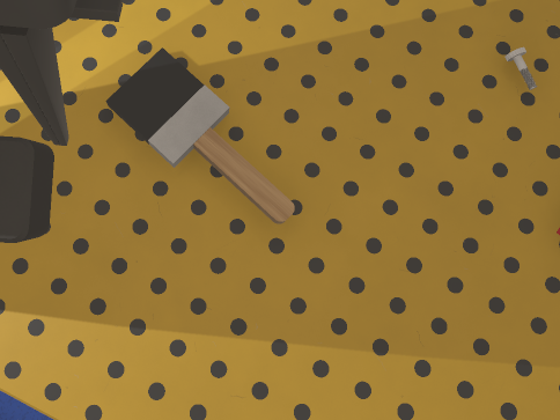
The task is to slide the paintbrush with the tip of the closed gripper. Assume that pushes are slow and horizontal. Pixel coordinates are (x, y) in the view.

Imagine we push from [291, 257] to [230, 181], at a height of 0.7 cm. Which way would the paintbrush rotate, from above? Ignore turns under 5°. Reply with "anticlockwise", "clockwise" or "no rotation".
no rotation
